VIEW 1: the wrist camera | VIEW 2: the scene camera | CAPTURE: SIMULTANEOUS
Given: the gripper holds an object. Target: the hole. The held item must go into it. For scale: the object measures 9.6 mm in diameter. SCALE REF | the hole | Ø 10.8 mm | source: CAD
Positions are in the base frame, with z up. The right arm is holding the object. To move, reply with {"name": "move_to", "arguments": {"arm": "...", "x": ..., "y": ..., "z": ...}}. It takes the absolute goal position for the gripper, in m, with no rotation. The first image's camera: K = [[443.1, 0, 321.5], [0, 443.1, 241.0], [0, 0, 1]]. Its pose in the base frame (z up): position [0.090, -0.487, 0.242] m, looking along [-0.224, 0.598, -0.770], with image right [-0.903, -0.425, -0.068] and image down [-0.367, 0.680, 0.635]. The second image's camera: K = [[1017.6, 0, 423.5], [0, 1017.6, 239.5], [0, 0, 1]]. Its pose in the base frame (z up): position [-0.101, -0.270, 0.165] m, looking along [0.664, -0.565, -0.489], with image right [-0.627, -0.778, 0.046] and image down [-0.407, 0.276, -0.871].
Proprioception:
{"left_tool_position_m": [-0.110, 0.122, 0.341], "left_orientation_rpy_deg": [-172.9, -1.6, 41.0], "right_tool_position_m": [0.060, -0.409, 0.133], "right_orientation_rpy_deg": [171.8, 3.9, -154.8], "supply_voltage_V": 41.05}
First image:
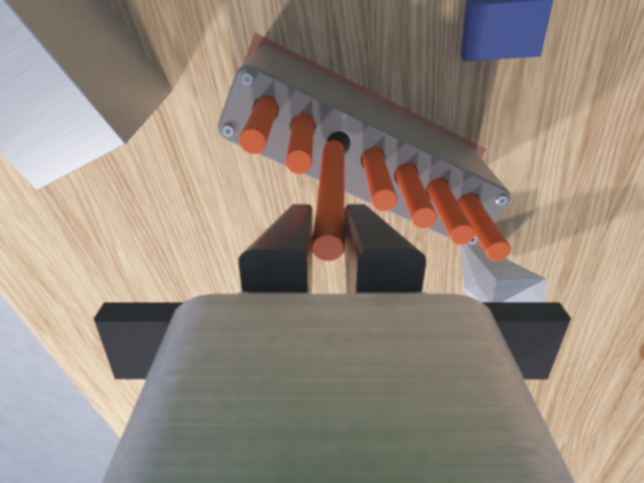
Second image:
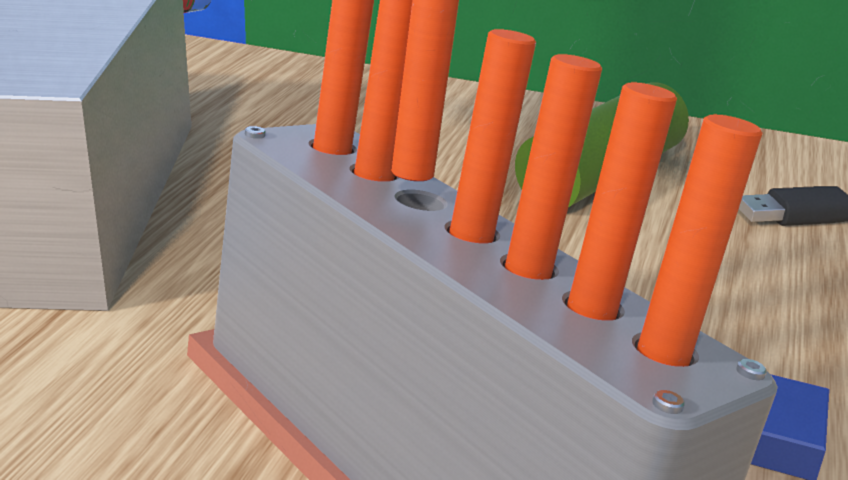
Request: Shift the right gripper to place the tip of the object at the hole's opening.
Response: {"name": "move_to", "arguments": {"arm": "right", "x": 0.058, "y": -0.410, "z": 0.127}}
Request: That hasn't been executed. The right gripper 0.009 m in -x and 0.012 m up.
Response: {"name": "move_to", "arguments": {"arm": "right", "x": 0.051, "y": -0.409, "z": 0.145}}
